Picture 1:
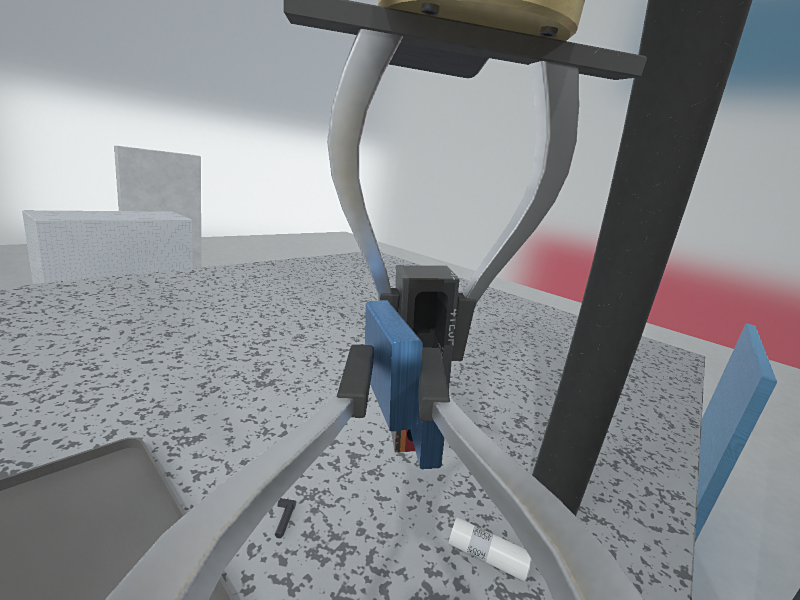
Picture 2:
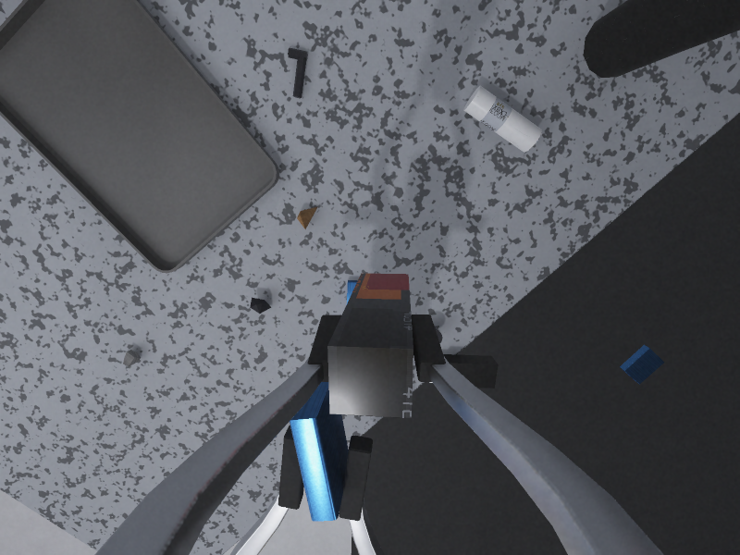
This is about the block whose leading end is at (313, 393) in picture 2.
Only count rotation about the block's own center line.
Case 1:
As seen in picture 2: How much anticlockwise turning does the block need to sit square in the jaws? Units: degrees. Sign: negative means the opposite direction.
0.3
